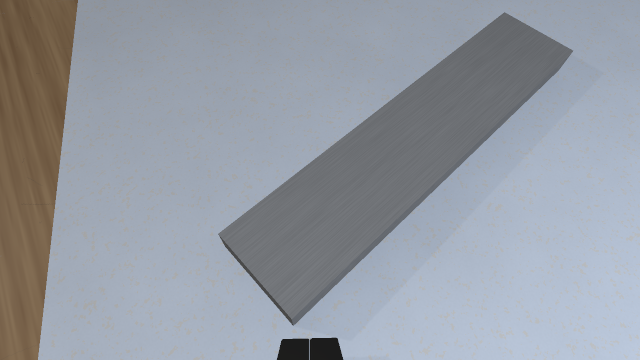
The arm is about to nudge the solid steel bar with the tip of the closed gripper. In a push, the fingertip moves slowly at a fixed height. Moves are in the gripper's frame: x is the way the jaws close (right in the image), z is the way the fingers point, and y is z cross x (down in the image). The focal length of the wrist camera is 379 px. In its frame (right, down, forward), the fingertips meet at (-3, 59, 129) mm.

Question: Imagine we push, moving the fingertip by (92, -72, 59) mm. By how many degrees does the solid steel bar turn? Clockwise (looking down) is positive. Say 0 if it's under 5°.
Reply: 0
